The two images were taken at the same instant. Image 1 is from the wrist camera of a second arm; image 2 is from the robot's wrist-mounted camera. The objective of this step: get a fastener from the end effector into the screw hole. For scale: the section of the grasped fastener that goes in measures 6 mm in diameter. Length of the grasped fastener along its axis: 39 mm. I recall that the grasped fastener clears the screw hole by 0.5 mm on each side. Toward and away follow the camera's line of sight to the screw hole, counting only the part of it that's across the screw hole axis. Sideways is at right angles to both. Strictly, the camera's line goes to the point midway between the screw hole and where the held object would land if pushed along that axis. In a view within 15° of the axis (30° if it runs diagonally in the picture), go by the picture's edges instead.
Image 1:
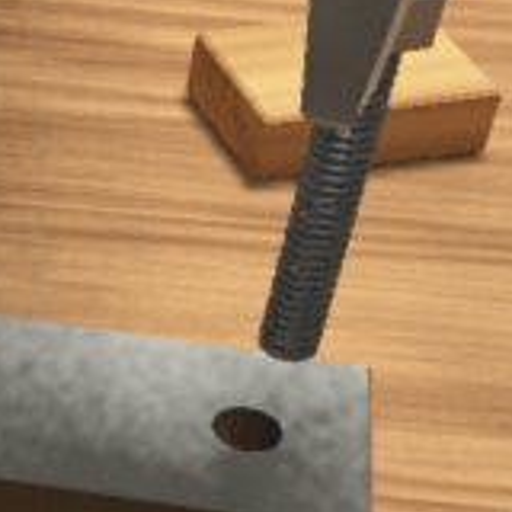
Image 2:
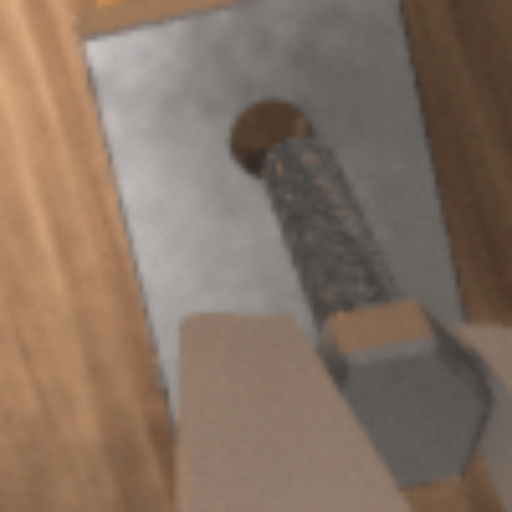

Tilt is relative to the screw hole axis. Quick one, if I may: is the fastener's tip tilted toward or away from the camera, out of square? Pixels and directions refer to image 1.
Toward
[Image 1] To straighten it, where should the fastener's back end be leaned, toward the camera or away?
It should be leaned toward the camera.
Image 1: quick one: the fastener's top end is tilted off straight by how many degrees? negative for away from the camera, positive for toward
-3°
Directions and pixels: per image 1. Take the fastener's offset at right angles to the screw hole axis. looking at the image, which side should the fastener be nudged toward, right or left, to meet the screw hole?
left
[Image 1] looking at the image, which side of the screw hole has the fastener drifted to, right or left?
right
